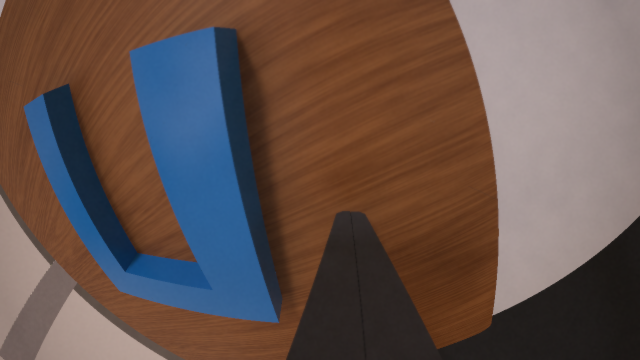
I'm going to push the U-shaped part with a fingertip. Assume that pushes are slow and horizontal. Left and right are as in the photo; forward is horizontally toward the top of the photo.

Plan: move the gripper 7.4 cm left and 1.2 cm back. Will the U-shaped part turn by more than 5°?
No.

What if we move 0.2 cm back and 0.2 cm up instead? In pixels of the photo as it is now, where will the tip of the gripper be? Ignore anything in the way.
(349, 222)

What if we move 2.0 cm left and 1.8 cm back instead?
(297, 247)
